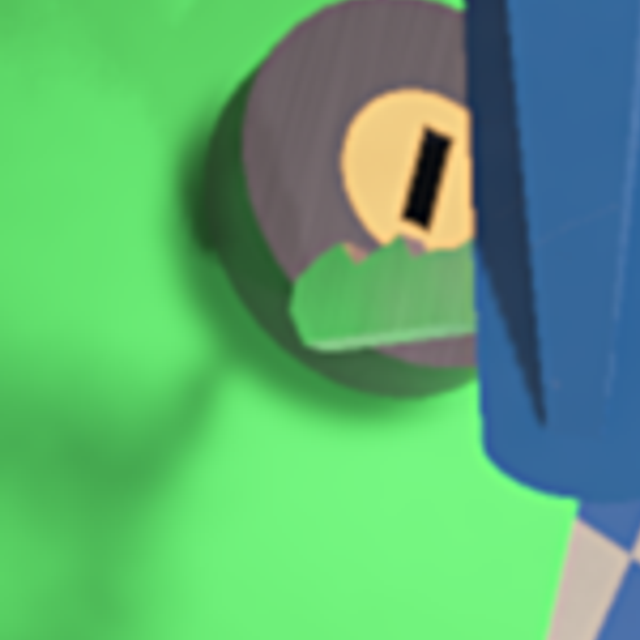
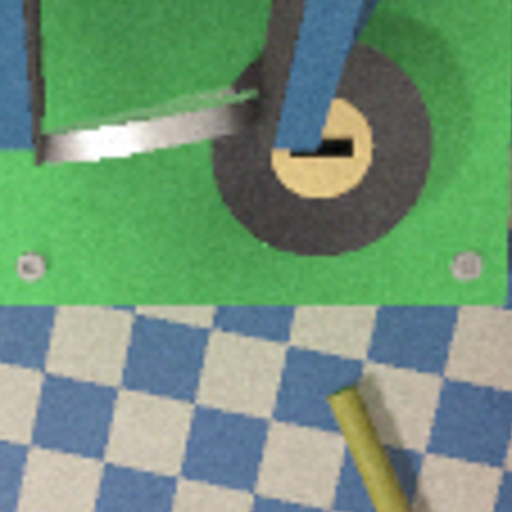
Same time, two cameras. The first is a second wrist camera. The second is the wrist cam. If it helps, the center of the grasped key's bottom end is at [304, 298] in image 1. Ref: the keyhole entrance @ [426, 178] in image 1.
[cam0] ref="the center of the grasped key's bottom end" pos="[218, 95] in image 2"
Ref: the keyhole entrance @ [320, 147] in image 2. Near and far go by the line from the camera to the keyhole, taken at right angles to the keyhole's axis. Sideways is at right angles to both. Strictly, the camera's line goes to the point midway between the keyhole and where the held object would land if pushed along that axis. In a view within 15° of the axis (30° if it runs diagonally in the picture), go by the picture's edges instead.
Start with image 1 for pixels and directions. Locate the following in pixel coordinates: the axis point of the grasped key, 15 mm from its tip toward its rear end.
[418, 280]
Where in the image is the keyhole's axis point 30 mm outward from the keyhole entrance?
[632, 6]
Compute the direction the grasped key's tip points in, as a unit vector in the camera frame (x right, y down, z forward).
[-0.57, -0.06, 0.82]
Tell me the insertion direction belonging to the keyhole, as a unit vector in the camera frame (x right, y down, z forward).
[-0.46, 0.17, 0.87]
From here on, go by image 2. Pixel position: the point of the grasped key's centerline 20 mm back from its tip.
[186, 110]
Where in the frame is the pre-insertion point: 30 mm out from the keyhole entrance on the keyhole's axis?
[339, 130]
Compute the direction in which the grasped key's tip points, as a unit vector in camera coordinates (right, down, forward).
[0.27, -0.29, 0.92]
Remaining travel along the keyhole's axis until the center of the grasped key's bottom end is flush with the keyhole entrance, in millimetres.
1 mm
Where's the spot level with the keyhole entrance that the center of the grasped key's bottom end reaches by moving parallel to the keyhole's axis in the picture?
[218, 96]
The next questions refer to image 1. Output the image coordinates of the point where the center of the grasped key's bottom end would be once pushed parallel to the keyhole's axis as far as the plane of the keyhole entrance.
[299, 303]
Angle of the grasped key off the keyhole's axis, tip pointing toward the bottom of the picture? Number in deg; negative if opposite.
-14
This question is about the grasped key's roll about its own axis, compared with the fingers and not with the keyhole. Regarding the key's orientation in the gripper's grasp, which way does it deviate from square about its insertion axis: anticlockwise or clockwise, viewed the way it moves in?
Anticlockwise
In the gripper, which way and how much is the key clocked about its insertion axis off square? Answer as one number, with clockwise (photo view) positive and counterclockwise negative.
-11°
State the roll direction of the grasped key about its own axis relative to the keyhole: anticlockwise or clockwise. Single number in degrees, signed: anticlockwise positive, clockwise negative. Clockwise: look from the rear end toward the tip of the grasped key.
9
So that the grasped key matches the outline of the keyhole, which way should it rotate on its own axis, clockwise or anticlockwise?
Clockwise
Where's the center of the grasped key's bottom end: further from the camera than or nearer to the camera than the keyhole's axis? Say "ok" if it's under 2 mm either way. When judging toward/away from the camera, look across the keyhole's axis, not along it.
Nearer
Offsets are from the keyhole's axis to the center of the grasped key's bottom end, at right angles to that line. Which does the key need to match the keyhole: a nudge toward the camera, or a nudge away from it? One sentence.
It needs a nudge away from the camera.
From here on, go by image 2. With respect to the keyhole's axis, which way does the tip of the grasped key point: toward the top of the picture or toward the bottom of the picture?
Up
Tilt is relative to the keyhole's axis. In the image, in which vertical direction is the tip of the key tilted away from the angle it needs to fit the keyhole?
Up
